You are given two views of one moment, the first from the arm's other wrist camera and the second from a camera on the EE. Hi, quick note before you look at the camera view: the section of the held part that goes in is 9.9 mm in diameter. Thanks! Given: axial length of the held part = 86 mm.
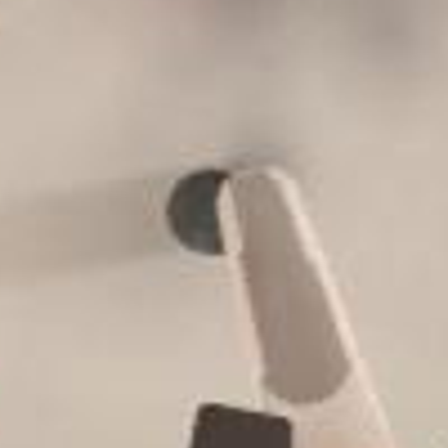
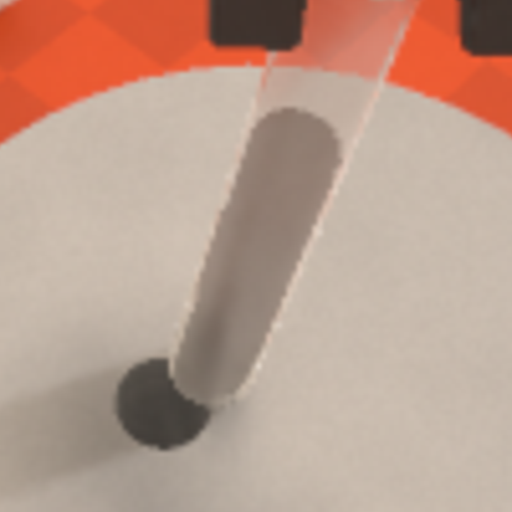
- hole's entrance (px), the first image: [212, 212]
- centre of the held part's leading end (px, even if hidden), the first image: [258, 203]
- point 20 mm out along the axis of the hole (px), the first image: [203, 275]
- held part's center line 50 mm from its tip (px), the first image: [307, 373]
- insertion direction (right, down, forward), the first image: [-0.03, -0.43, 0.90]
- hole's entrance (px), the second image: [163, 402]
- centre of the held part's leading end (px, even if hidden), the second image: [210, 369]
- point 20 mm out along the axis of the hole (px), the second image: [171, 331]
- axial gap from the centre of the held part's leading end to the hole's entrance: 2.6 mm
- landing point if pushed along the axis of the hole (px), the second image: [208, 378]
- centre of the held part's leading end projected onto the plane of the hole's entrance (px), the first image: [259, 196]

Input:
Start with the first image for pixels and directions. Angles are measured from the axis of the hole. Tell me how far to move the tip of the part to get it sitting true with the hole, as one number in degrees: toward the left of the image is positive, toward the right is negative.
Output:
-6°

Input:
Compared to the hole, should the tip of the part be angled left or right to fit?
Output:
Right.

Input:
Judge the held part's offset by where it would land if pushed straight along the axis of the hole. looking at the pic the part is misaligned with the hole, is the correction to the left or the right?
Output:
to the left

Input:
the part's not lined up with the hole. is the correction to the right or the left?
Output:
to the left

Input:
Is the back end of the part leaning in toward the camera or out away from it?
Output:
toward

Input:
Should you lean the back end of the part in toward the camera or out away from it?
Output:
away

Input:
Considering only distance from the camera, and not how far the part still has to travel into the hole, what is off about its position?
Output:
It is too close to the camera

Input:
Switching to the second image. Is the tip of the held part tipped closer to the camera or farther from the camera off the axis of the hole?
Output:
closer

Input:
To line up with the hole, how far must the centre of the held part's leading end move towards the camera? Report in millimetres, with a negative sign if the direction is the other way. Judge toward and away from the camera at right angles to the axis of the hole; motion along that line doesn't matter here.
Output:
3.8

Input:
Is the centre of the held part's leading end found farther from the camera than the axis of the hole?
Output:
yes
